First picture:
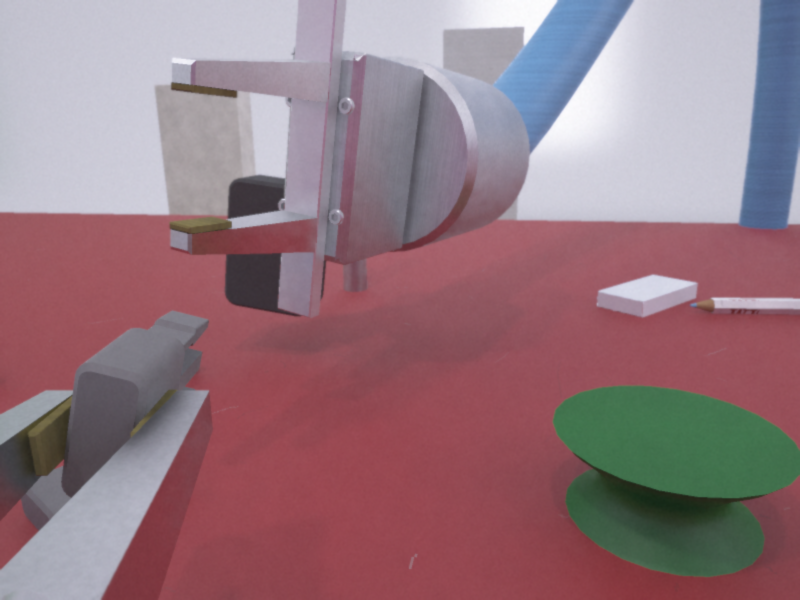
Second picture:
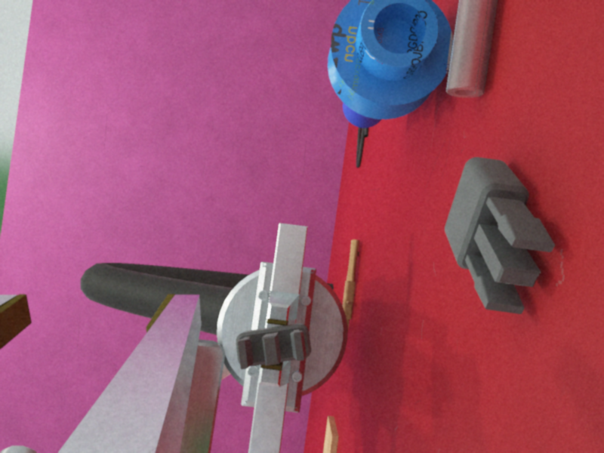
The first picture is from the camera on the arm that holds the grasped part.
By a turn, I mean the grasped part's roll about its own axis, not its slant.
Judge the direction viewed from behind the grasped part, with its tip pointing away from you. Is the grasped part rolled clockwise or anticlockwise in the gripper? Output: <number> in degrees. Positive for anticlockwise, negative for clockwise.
-15.1
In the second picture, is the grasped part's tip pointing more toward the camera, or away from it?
toward
